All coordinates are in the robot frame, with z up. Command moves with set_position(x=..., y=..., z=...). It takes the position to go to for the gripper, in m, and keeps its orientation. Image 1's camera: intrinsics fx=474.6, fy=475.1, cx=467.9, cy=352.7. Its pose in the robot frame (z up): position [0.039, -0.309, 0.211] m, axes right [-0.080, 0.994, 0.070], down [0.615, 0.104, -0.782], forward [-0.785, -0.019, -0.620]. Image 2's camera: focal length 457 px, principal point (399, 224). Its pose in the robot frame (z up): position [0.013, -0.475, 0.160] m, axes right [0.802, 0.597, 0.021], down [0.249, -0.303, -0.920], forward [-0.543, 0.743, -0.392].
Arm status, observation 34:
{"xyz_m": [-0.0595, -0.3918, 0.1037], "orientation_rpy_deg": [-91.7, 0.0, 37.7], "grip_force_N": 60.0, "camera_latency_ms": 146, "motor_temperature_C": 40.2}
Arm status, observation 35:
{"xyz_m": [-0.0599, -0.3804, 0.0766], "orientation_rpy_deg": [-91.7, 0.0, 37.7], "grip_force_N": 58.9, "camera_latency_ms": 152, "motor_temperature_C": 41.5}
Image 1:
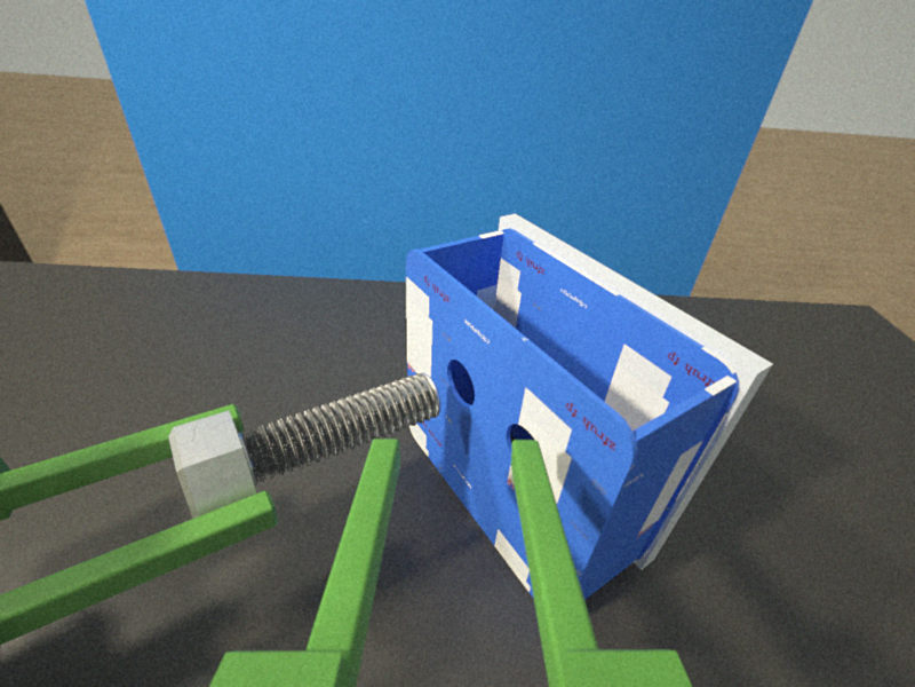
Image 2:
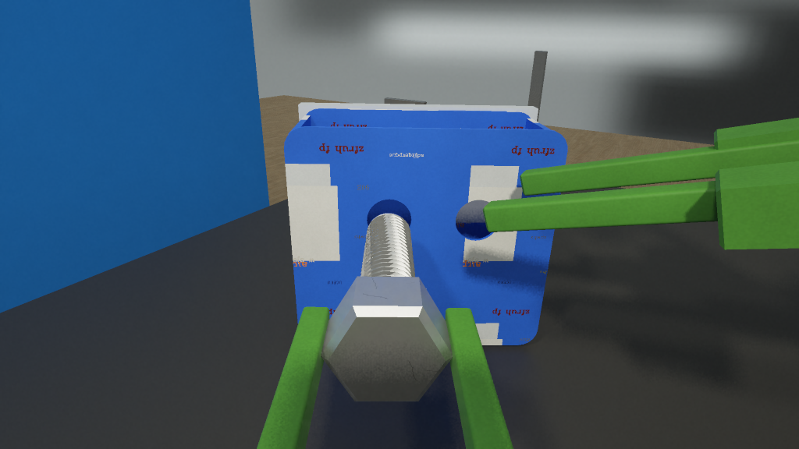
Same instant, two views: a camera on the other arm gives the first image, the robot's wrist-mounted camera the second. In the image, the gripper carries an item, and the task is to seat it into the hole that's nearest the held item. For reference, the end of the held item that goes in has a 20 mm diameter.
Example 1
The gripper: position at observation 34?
[-0.0595, -0.3918, 0.1037]
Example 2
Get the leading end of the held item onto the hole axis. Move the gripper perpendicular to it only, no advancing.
set_position(x=-0.0595, y=-0.3801, z=0.0765)
